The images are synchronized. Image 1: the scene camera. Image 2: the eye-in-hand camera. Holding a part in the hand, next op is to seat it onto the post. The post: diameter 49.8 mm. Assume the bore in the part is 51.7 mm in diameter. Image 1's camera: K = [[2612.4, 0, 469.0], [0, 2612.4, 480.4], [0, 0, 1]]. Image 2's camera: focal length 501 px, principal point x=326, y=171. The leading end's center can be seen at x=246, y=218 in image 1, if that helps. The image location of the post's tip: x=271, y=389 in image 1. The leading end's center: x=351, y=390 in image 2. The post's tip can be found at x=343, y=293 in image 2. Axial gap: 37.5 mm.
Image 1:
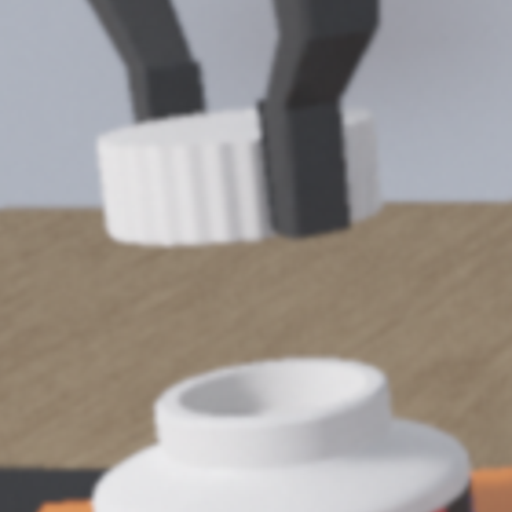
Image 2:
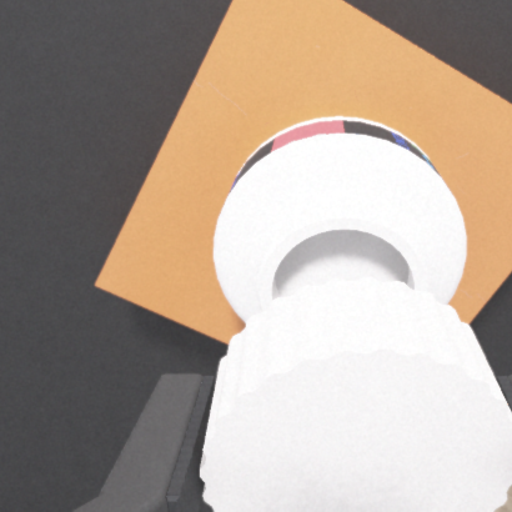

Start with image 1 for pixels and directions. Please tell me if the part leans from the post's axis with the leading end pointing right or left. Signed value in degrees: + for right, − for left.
-0.6
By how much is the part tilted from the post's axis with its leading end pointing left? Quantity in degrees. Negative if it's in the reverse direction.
0.6
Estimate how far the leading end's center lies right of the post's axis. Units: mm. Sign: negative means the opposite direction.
-1.1
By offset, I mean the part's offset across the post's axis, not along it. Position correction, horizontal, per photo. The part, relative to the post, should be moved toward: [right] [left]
Right
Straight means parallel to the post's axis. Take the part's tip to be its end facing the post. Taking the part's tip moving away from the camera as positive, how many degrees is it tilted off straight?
-2.7°
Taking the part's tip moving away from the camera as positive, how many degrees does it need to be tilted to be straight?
2.7°
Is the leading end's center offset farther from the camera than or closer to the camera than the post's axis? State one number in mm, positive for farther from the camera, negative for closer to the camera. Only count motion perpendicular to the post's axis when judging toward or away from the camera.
-0.4
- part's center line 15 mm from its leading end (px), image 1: x=238, y=147
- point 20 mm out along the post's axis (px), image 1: x=261, y=299
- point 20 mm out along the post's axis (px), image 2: x=346, y=339
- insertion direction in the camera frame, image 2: [-0.02, -0.35, 0.93]
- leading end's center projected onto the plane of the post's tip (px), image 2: x=343, y=289
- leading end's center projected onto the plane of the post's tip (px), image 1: x=266, y=390
